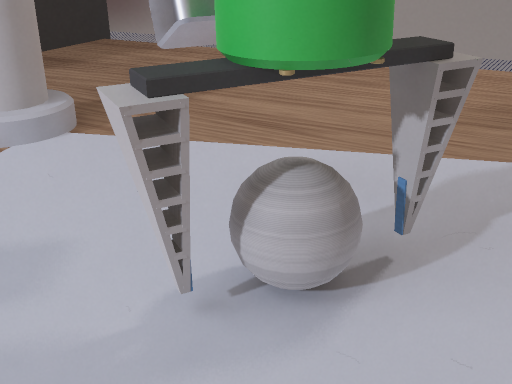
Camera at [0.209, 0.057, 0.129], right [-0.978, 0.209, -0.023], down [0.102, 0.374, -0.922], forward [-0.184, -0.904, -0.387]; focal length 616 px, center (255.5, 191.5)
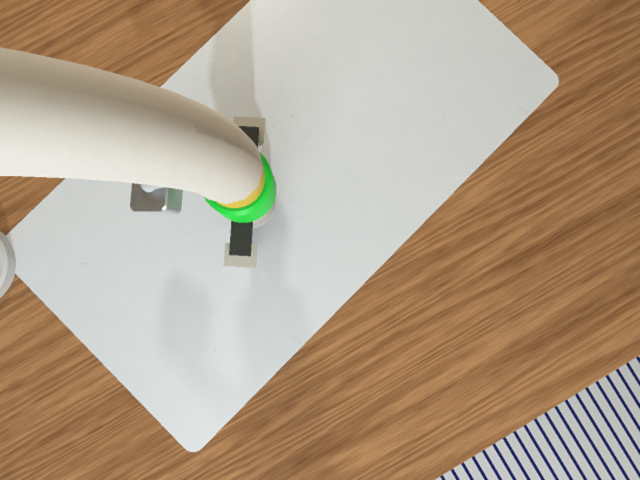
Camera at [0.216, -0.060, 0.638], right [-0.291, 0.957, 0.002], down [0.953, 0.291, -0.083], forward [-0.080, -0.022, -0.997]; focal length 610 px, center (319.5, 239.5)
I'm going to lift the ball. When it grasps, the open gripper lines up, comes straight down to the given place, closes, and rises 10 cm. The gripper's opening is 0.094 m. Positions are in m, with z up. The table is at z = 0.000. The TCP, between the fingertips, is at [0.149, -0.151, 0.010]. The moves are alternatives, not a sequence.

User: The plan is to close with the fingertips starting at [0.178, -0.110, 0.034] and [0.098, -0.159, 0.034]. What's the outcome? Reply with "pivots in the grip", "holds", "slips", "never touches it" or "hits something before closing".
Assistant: slips

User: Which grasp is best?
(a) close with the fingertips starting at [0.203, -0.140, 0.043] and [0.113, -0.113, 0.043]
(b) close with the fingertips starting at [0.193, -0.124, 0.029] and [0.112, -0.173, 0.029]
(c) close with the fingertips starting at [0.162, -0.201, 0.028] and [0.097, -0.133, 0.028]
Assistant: (b)

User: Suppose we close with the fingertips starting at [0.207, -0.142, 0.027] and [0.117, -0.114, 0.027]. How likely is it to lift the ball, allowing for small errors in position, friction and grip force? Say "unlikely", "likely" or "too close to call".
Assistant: unlikely

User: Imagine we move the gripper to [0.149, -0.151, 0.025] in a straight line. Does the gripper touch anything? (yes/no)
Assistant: no

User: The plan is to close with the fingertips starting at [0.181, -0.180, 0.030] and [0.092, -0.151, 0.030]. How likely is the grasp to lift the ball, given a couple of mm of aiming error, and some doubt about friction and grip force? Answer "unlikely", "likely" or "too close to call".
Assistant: unlikely

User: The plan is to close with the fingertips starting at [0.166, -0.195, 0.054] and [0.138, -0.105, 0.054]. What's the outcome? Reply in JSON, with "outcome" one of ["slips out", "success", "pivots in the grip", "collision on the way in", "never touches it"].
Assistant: {"outcome": "never touches it"}

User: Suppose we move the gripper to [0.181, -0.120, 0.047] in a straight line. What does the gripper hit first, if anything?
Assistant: Nothing

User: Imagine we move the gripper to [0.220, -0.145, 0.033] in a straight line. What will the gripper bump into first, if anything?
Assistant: The ball

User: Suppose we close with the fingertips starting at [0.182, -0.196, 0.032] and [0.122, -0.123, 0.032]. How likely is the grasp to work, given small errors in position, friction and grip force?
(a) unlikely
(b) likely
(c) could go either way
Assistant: c
